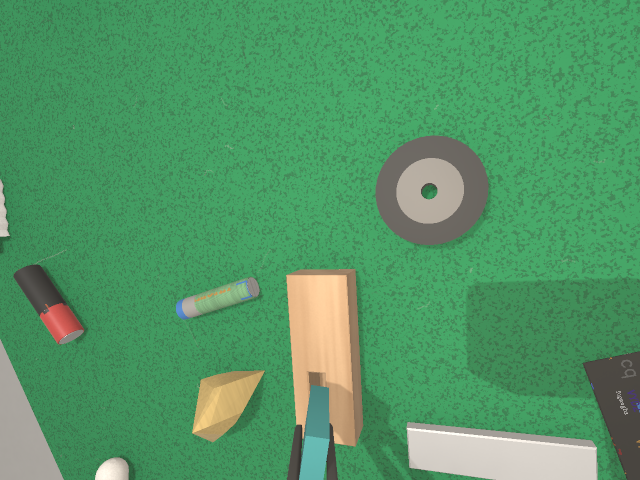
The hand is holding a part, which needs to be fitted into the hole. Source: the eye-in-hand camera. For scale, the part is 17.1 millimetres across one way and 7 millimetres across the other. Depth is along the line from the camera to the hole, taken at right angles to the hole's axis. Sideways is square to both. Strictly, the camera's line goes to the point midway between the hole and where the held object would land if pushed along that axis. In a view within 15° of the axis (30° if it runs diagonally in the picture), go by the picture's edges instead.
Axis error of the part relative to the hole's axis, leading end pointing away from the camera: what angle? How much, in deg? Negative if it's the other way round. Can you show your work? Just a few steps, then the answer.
Leading end at [316, 407]
30 mm back along its center line: [313, 455]
If it were straight, that would be at [284, 458]
The difference has a component of 17.3 px towards the camera
At about 2.71 px/mm, that's 17.3 / 2.71 = 6.4 mm
Its back end leans asin(6.4 / 30) = 12° that way, so its leading end points away from the camera
Answer: 12
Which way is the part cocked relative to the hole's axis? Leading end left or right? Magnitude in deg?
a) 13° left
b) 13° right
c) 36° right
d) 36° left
a
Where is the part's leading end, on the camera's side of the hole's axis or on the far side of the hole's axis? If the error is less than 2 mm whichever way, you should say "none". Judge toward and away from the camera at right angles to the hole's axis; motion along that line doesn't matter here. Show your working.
Leading end at [316, 407], hole at [317, 393]
Gap along the axis ≈ 12.2 mm
Pushed straight in, it lands at [326, 392]
Its miss has a component of 6.1 px towards the camera
Scale that way ≈ 2.07 px/mm
Offset = 6.1 / 2.07 = 2.9 mm
Answer: Camera's side
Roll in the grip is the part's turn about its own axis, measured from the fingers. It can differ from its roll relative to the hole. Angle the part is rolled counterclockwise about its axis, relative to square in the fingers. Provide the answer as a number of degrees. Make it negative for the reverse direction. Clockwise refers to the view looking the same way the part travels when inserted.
-11
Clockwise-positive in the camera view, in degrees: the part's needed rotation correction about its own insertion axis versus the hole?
-11°
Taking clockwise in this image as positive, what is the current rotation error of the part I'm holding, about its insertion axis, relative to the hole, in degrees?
+11°
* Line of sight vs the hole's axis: 34°
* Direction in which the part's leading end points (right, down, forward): [0.01, -0.04, 1.00]
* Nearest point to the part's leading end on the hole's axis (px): [307, 408]
